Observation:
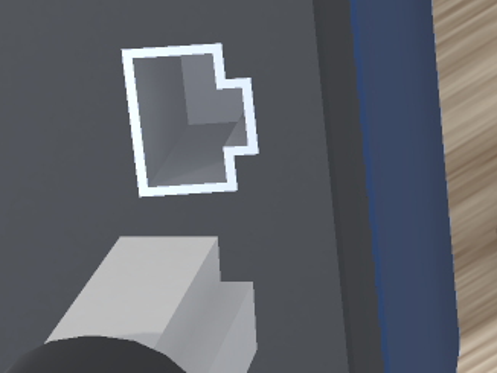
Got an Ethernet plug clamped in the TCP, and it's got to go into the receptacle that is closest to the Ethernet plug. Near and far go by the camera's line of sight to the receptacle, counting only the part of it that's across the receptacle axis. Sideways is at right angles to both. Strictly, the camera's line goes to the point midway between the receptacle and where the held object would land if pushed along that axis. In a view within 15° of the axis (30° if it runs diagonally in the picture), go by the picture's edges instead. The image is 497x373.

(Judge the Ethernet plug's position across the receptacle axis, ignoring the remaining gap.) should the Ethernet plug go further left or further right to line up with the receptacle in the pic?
further left
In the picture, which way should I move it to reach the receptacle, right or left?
left
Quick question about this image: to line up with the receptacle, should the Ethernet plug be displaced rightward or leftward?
It should be displaced leftward.
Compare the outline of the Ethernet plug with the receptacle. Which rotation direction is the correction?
Counterclockwise
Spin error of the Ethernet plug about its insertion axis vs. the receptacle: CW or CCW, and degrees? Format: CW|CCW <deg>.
CW 3
